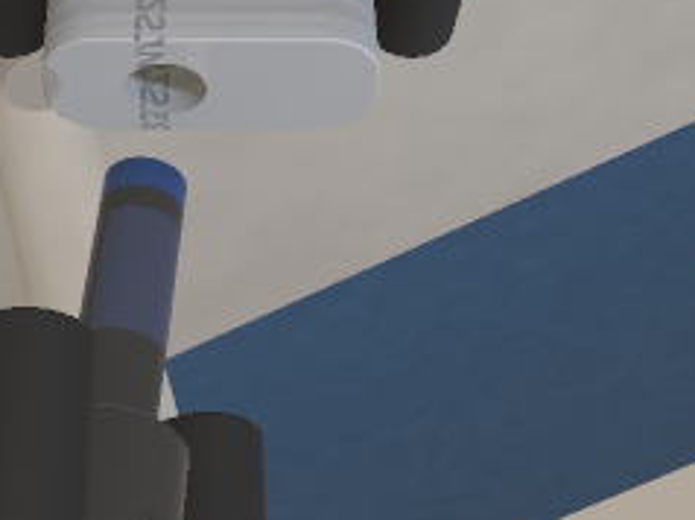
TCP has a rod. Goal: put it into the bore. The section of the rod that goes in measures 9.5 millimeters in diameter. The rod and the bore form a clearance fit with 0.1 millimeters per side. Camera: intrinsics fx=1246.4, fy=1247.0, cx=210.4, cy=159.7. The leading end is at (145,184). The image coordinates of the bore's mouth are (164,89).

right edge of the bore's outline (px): (206,91)
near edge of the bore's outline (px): (165,63)
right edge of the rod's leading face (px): (187,188)
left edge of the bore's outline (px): (122,88)
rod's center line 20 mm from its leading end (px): (123,331)
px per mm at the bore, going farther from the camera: 5.2
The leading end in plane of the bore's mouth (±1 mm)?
no
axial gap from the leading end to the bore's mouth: 10.7 mm
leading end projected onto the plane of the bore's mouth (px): (148,108)
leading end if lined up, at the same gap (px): (162,166)
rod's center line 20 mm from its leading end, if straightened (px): (140,345)
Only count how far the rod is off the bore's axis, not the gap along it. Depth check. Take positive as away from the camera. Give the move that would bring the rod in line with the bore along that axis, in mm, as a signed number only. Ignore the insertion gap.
-3.9
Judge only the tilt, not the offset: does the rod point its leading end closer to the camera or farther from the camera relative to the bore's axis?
farther
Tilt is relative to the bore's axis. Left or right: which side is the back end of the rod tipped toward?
Left
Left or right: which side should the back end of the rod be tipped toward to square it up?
Right
